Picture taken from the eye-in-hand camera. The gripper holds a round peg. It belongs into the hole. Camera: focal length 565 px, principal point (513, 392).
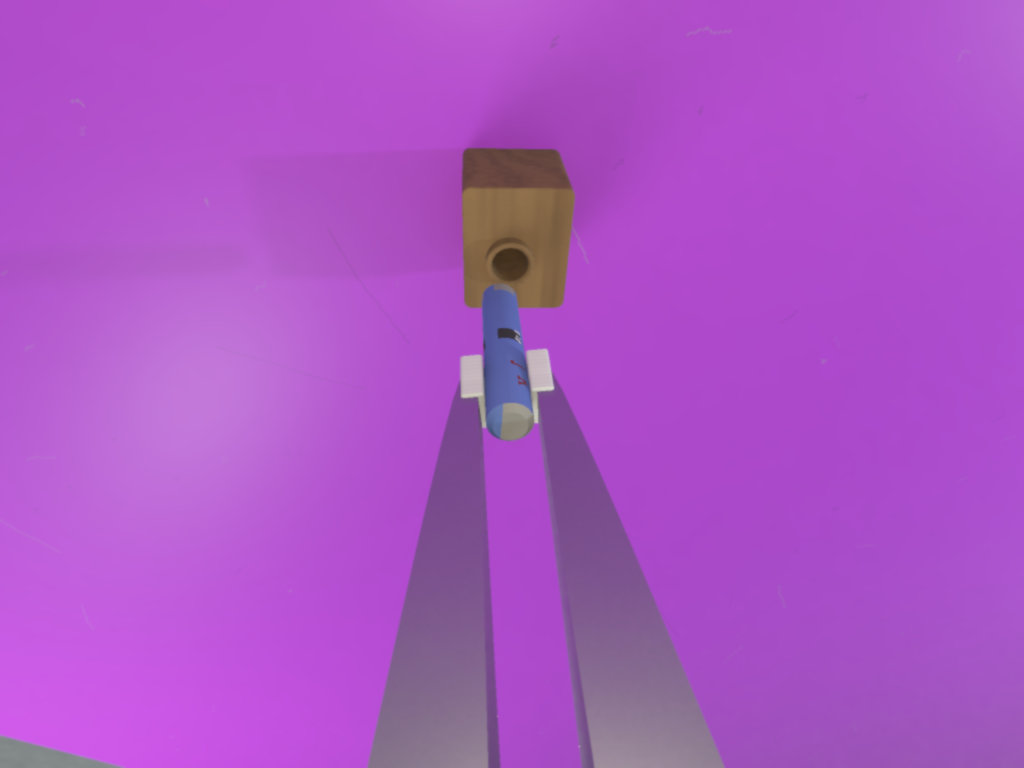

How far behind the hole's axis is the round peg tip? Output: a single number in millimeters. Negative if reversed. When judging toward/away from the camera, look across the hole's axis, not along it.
7.9

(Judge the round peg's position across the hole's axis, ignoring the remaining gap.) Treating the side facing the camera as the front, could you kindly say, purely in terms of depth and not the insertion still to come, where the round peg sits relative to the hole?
Behind it

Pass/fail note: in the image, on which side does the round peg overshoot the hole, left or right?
Left

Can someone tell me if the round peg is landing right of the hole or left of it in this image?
It's landing left of it.

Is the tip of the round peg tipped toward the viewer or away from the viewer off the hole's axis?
away

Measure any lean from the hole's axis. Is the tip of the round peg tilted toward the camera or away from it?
away
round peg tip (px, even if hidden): (499, 297)
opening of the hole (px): (510, 266)
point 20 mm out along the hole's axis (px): (514, 298)
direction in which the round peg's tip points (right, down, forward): [-0.06, -0.59, 0.81]
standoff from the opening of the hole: 5.7 mm
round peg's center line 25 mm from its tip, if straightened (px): (502, 342)
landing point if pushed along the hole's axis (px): (498, 288)
